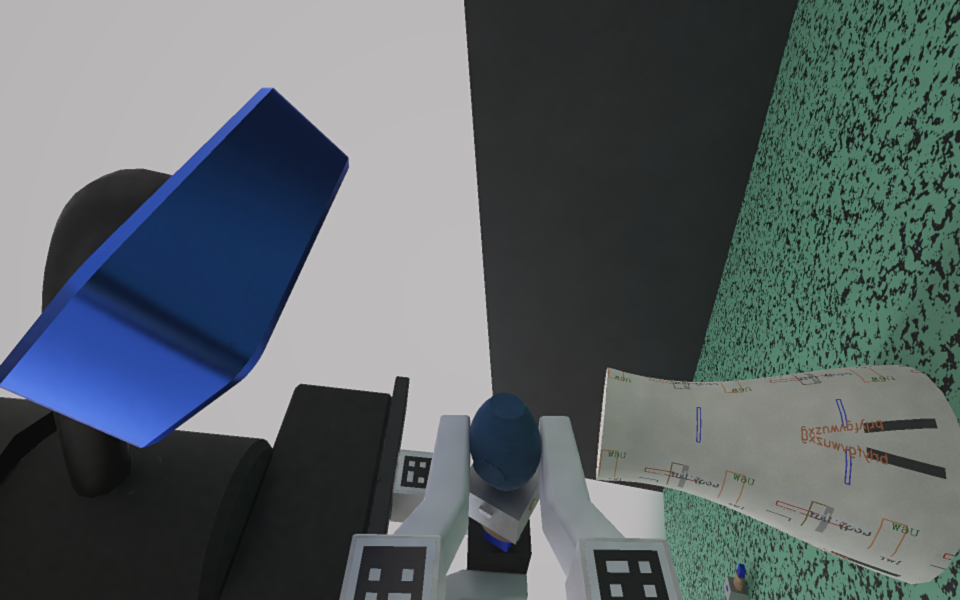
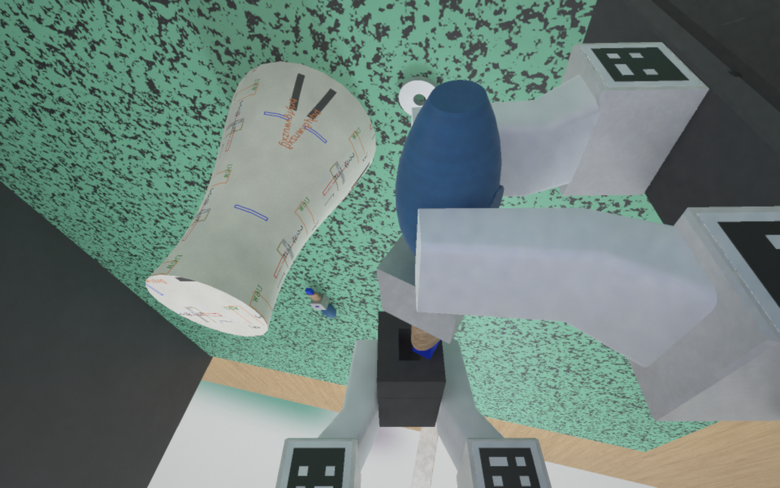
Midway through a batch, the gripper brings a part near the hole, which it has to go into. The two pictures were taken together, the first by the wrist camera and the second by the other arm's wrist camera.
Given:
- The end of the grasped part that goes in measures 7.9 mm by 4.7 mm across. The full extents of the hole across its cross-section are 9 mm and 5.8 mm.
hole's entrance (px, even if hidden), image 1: (499, 525)
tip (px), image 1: (499, 539)
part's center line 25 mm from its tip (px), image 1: (501, 499)
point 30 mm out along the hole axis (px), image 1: (505, 478)
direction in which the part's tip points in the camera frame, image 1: [0.00, 0.76, 0.65]
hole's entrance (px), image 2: (410, 344)
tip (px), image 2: (428, 343)
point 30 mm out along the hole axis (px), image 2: (415, 271)
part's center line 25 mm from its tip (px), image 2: (434, 287)
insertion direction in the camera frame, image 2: [0.00, 0.67, 0.74]
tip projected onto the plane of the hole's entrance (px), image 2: (427, 344)
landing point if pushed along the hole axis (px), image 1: (499, 540)
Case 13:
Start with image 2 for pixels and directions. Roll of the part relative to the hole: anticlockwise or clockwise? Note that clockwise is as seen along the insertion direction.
clockwise
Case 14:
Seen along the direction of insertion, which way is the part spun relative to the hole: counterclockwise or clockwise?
It's spun clockwise.
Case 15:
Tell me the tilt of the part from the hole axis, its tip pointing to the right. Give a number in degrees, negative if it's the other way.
1
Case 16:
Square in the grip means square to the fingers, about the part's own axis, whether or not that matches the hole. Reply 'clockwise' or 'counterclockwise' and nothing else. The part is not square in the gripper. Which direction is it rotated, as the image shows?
clockwise
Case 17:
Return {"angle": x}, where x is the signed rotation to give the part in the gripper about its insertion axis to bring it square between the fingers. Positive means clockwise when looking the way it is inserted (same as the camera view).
{"angle": -30}
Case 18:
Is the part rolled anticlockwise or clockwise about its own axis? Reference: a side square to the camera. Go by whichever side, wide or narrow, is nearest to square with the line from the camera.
clockwise
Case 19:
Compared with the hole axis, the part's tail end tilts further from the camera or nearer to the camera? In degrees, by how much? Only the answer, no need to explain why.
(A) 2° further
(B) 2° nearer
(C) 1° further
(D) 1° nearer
B
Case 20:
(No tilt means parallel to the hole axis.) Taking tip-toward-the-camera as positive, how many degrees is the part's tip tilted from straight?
-2 degrees
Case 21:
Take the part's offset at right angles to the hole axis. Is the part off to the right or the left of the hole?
It's off to the right.
